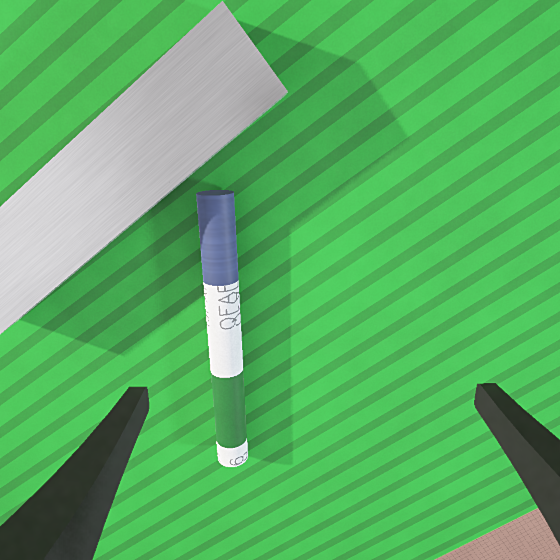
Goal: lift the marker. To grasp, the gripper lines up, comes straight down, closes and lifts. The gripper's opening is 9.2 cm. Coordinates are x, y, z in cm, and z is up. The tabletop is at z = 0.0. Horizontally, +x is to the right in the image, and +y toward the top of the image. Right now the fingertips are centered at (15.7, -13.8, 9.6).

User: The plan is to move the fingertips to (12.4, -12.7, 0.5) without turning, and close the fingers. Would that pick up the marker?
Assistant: Yes.

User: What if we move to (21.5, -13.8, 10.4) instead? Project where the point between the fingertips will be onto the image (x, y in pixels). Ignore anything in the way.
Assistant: (531, 409)

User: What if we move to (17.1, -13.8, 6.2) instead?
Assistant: (342, 338)

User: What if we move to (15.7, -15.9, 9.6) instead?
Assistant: (310, 453)

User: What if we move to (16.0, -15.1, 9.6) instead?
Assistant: (320, 432)

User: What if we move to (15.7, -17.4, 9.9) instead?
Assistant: (310, 501)

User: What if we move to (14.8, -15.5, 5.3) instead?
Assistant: (278, 368)

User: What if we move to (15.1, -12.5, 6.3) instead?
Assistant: (286, 305)
